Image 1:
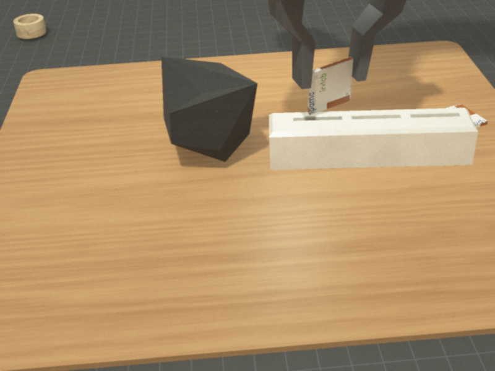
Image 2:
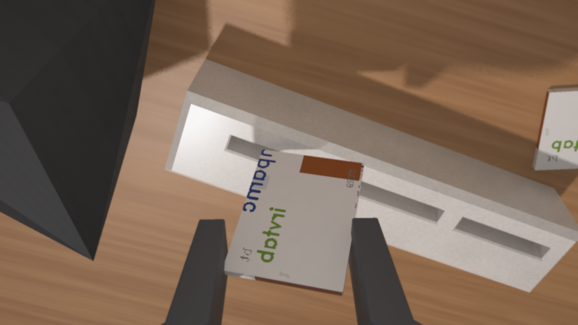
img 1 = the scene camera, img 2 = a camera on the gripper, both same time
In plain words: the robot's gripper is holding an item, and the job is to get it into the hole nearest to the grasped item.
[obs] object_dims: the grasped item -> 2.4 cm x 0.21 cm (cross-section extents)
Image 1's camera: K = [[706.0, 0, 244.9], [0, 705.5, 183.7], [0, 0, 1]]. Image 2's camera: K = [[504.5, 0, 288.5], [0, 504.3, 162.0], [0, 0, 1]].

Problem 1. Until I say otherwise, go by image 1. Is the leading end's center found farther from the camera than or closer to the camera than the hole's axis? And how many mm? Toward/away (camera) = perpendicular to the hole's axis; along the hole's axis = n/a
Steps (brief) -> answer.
Image 1: leading end at [329, 106], hole at [317, 118]
Image 2: leading end at [312, 158], hole at [279, 160]
Let g be the gap along the axis, d the offset away from image 1's camera, and s the offset to the right in image 1
s ≈ 6.0 mm
In image 1 it looks 6.0 mm out along the axis: 0.87 g + 0.49 d = 6.0
In image 2 it looks -1.7 mm out along the axis: 0.54 g - 0.81 d + 0.25 s = -1.7
Solving: g = 3.4 mm, d = 6.2 mm
Answer: 6.2 mm farther

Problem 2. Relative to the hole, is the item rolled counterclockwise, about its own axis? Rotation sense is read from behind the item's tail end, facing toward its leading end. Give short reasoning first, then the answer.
Across its leading end, its midline runs from [308, 114] to [349, 99]
Matched to the hole, that would run from [306, 108] to [351, 105]
So it's rolled about 21° counterclockwise
Answer: Yes

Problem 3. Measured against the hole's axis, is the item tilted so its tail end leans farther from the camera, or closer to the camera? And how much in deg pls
21 degrees closer

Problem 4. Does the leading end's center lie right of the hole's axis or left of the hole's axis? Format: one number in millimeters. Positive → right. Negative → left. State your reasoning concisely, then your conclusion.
Leading end at [329, 106], hole at [317, 118]
Gap along the axis ≈ 3.4 mm
Pushed straight in, it lands at [329, 112]
Its miss has a component of 11.2 px right
Scale that way ≈ 1.87 px/mm
Offset = 11.2 / 1.87 = 6.0 mm
Answer: 6.0
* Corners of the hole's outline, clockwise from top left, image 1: [293, 116], [341, 115], [342, 119], [293, 120]
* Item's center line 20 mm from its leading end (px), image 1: [329, 81]
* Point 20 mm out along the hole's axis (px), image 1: [318, 84]
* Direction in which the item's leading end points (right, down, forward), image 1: [0.08, 0.56, 0.82]
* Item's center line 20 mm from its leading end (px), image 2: [294, 230]
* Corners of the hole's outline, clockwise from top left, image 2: [231, 136], [332, 171], [325, 184], [226, 149]
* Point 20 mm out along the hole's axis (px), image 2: [271, 211]
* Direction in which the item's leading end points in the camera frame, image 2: [0.22, -0.76, 0.61]
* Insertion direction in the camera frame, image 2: [0.07, -0.53, 0.84]
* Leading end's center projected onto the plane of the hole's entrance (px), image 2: [312, 150]
